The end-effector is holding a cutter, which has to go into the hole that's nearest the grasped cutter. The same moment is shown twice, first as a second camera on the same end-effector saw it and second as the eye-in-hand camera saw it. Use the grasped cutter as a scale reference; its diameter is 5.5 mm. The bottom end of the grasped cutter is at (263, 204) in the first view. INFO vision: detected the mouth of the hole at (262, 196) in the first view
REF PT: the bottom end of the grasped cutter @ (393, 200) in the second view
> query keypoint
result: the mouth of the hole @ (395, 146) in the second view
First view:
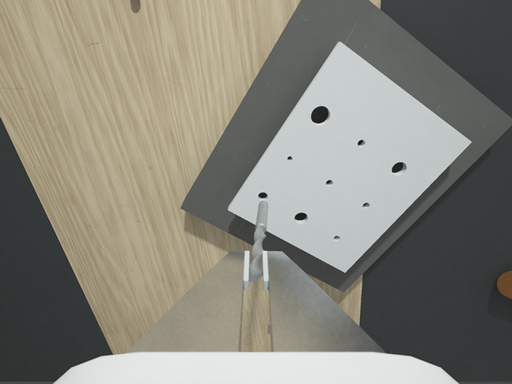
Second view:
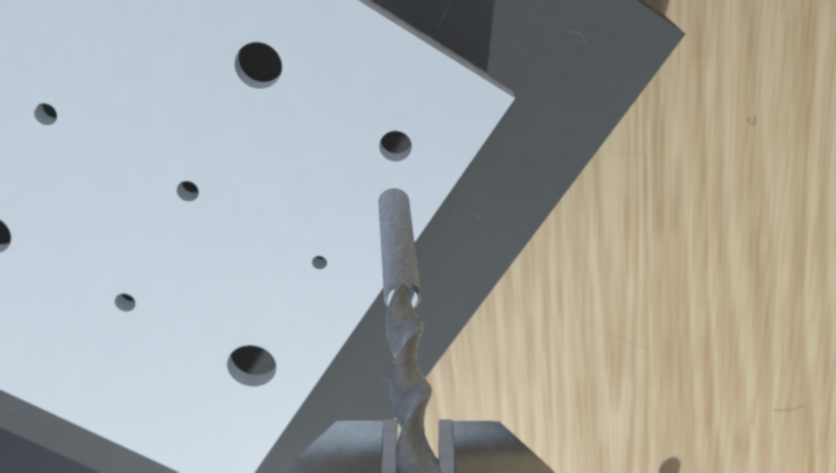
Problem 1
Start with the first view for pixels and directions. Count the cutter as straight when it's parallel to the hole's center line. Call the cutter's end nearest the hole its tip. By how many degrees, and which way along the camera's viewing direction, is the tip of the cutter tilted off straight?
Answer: 5° away from the camera
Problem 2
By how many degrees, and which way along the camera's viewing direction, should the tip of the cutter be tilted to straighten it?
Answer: 5° toward the camera
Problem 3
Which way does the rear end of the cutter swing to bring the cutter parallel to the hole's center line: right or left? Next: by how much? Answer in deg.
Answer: 4° right
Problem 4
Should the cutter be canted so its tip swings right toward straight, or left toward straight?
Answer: Left
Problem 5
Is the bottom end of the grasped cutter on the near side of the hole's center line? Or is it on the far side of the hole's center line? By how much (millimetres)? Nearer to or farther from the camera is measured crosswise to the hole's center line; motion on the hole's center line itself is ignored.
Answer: 4 mm to the near side
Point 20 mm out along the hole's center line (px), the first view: (263, 212)
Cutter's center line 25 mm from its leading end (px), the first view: (261, 224)
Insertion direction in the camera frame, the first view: [0.00, -0.43, 0.90]
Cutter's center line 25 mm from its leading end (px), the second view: (400, 280)
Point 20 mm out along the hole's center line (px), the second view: (392, 187)
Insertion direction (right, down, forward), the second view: [0.00, -0.43, 0.90]
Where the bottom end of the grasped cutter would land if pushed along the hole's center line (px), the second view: (395, 164)
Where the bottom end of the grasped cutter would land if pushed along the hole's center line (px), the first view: (262, 191)
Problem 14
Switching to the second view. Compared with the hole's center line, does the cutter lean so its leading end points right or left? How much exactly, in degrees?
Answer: 4° left
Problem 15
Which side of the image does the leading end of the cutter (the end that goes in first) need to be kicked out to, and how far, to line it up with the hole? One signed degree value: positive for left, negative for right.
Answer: -4°
